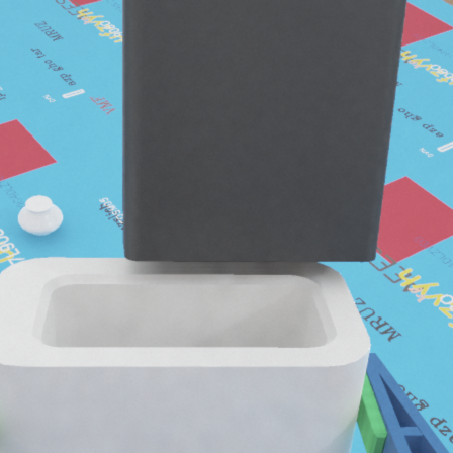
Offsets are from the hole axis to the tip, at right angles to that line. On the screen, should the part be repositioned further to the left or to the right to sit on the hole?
It should be repositioned further to the left.
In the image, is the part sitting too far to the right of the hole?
Yes
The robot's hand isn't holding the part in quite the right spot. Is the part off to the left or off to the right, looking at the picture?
It's off to the right.
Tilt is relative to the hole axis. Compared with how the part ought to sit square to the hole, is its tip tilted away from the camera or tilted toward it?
Toward it
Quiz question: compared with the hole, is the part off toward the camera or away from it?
Away from it
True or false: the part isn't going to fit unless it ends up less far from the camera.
True
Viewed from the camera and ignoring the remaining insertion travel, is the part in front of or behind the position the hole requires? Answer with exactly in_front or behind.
behind
